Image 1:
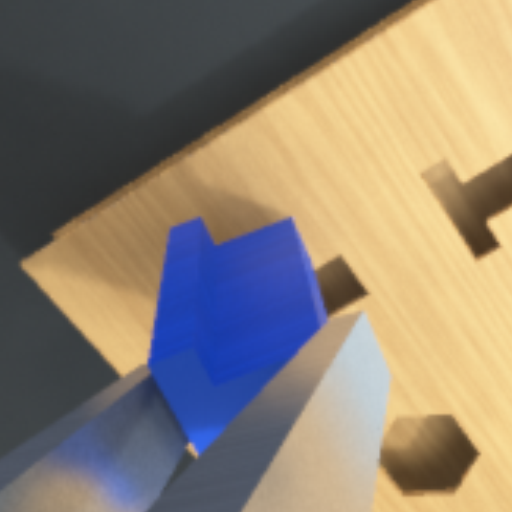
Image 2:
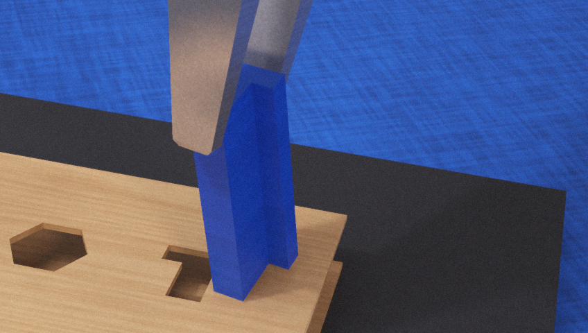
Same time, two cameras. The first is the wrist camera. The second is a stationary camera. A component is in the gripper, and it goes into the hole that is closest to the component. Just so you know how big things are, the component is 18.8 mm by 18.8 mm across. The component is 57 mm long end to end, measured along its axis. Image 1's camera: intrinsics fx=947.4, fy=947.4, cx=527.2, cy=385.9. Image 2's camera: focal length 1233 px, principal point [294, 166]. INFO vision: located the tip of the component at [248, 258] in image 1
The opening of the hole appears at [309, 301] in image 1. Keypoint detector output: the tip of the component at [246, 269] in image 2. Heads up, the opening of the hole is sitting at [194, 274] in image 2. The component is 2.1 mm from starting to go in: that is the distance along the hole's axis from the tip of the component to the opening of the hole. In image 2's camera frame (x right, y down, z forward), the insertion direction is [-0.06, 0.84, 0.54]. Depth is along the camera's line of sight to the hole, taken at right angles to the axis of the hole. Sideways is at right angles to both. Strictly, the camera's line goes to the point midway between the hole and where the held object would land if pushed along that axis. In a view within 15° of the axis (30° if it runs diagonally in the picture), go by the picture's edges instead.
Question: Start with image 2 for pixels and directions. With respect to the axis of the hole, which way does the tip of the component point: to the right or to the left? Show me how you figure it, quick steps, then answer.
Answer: Tip at [246, 269]
30 mm back along its center line: [236, 180]
If it were straight, that would be at [251, 166]
The difference has a component of 15.0 px to the left
At about 4.37 px/mm, that's 15.0 / 4.37 = 3.4 mm
Its rear end leans asin(3.4 / 30) = 7° that way, so its tip points to the right
So: Right
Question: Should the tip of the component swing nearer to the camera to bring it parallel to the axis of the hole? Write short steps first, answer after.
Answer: If it were straight, the component would be seen about 52° from end-on
It's seen about 43° from end-on
Its rear end leans 52 - 43 = 9° nearer to the camera, so its tip points further from the camera
So: Yes
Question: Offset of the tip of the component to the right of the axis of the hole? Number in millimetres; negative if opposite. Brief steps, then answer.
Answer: Tip at [246, 269], hole at [194, 274]
Gap along the axis ≈ 2.1 mm
Pushed straight in, it lands at [246, 276]
Its miss has a component of 51.9 px to the right
Scale that way ≈ 4.09 px/mm
Offset = 51.9 / 4.09 = 12.7 mm
So: 12.7
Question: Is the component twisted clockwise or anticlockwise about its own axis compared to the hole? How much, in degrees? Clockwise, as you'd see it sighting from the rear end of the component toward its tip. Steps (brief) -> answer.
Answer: Across its tip, its midline runs from [213, 258] to [281, 281]
Matched to the hole, that would run from [209, 264] to [284, 274]
So it's rolled about 13° clockwise
So: 13 degrees clockwise
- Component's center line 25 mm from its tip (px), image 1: [253, 309]
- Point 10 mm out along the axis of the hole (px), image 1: [302, 324]
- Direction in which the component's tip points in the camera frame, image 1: [-0.28, -0.42, 0.86]
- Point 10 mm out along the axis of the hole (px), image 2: [195, 241]
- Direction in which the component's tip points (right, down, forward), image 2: [0.05, 0.74, 0.67]
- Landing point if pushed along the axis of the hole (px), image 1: [251, 254]
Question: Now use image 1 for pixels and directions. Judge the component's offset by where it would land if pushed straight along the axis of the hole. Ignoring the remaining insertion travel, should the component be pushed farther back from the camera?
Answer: Yes.
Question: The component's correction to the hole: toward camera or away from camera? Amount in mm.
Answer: Away from camera, 4.4 mm.
